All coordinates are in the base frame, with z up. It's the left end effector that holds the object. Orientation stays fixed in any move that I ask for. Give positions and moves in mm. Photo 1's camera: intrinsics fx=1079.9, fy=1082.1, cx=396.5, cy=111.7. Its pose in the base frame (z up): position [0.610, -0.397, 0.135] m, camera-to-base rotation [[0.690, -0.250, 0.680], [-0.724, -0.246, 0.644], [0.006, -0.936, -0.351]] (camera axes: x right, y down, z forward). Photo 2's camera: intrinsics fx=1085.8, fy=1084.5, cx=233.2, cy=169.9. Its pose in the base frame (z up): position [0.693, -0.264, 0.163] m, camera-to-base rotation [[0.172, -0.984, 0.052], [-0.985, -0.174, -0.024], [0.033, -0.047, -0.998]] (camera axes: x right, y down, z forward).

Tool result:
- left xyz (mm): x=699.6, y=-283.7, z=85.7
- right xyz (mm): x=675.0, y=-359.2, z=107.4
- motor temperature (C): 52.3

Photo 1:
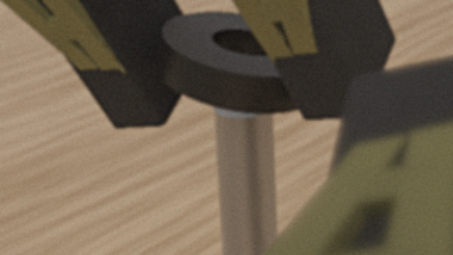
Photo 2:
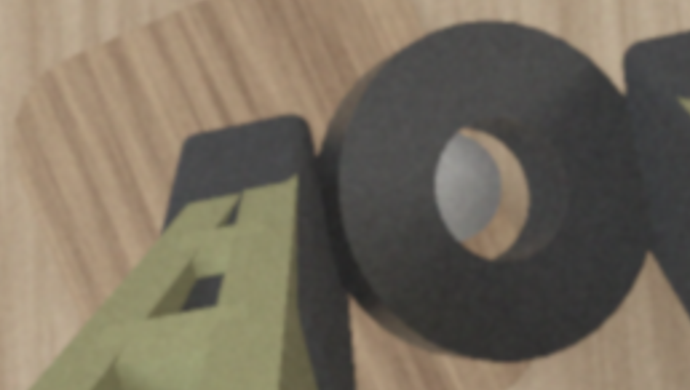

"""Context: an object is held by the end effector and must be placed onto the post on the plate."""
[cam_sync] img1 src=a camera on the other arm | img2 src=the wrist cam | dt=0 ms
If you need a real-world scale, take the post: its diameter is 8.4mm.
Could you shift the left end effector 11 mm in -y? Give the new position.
x=699.6, y=-294.7, z=85.7
